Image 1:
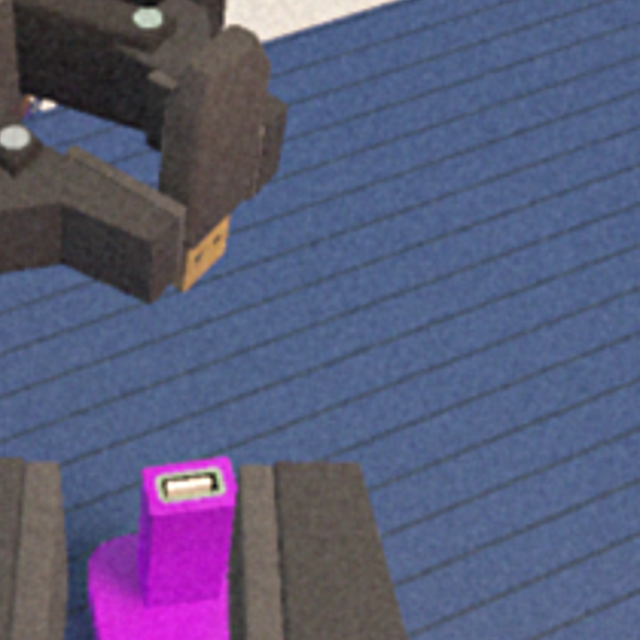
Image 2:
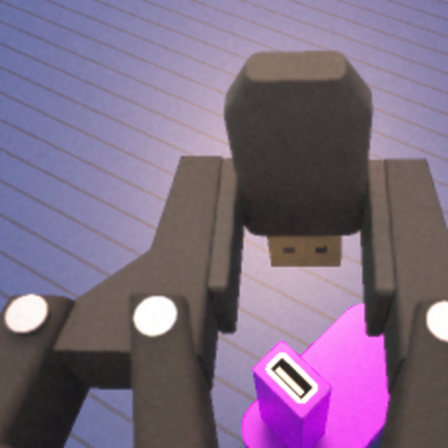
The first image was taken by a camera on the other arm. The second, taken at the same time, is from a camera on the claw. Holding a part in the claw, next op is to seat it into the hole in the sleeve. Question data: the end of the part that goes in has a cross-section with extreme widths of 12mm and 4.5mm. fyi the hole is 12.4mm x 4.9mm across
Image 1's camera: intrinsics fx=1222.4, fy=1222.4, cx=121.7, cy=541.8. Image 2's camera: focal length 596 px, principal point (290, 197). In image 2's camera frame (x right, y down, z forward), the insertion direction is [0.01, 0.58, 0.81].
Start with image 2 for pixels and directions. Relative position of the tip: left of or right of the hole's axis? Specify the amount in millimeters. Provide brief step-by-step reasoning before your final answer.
Tip at (306, 255), hole at (291, 377)
Gap along the axis ≈ 71.9 mm
Pushed straight in, it lands at (302, 388)
Its miss has a component of 10.9 px right
Scale that way ≈ 3.66 px/mm
Offset = 10.9 / 3.66 = 3.0 mm
Final answer: 3.0 mm right
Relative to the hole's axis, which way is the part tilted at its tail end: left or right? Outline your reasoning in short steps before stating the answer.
Tip at (306, 255)
30 mm back along its center line: (299, 140)
If it were straight, that would be at (309, 142)
The difference has a component of 9.3 px left
At about 7.53 px/mm, that's 9.3 / 7.53 = 1.2 mm
Its tail end leans asin(1.2 / 30) = 2° that way, so its tip points right
Final answer: left
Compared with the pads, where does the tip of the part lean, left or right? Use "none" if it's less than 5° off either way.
none
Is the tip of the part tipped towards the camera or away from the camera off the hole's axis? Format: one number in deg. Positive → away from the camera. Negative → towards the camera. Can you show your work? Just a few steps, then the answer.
Tip at (306, 255)
30 mm back along its center line: (299, 140)
If it were straight, that would be at (309, 142)
The difference has a component of 2.5 px away from the camera
At about 5.72 px/mm, that's 2.5 / 5.72 = 0.4 mm
Its tail end leans asin(0.4 / 30) = 1° that way, so its tip points towards the camera
Final answer: -1
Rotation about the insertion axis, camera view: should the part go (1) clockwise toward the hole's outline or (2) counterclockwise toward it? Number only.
1
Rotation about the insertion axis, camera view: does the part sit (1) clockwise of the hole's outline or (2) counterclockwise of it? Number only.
2
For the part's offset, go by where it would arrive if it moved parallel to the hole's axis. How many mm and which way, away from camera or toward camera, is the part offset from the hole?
2.9 mm toward the camera.
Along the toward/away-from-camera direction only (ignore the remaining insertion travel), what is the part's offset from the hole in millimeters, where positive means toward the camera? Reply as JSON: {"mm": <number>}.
{"mm": 2.9}
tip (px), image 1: (193, 266)
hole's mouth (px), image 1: (190, 485)
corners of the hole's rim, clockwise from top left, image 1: (160, 479), (215, 471), (220, 490), (164, 498)
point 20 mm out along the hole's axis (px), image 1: (196, 434)
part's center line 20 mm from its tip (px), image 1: (206, 175)
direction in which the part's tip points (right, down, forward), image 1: [-0.05, 0.50, 0.87]
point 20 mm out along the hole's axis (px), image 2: (291, 350)
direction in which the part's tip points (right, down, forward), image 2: [0.05, 0.59, 0.80]
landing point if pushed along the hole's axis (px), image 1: (171, 487)
